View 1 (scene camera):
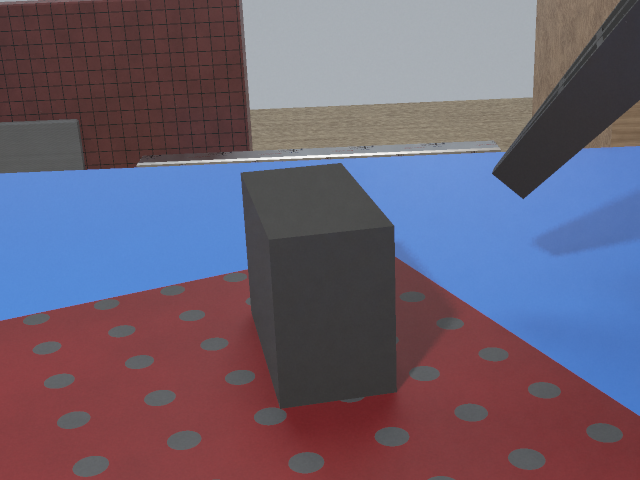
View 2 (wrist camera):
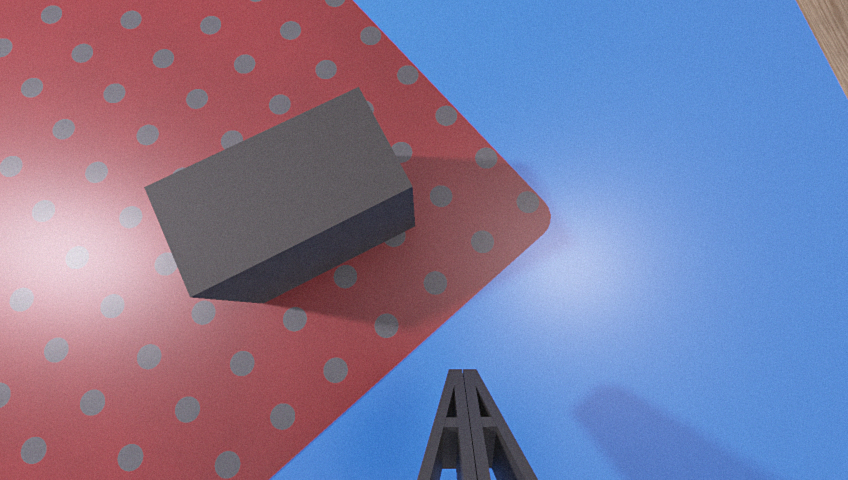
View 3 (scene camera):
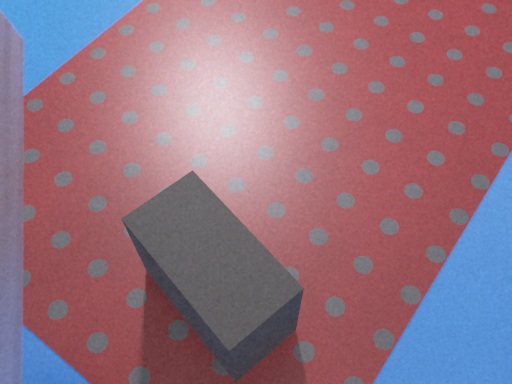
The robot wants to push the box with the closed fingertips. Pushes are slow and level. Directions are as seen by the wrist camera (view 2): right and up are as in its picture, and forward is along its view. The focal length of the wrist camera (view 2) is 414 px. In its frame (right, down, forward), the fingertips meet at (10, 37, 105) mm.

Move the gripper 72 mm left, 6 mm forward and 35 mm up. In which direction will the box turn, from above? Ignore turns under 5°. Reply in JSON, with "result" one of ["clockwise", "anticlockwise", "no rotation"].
{"result": "clockwise"}
